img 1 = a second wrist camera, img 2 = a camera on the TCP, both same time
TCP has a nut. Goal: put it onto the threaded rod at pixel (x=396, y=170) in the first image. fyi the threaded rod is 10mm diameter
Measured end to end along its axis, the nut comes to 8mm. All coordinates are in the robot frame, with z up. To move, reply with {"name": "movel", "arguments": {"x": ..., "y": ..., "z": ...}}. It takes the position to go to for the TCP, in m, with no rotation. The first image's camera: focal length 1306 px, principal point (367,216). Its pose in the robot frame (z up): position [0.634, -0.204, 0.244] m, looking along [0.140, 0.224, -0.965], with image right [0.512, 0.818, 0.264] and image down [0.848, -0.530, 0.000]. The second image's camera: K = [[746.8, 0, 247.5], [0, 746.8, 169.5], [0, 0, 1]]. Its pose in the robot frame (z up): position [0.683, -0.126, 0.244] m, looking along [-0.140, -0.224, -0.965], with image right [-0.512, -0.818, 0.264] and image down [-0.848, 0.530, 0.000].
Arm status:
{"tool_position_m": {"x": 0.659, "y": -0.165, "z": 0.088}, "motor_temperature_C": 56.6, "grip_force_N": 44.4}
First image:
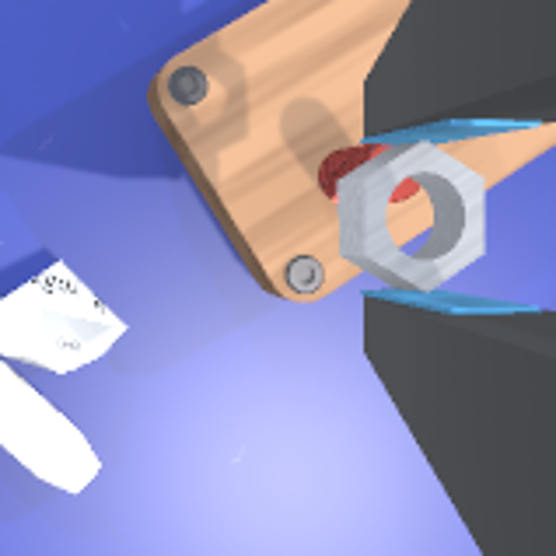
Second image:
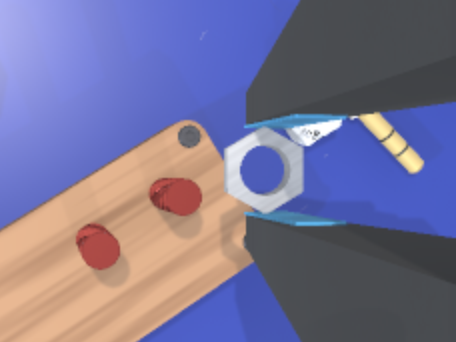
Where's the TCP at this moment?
{"x": 0.659, "y": -0.165, "z": 0.088}
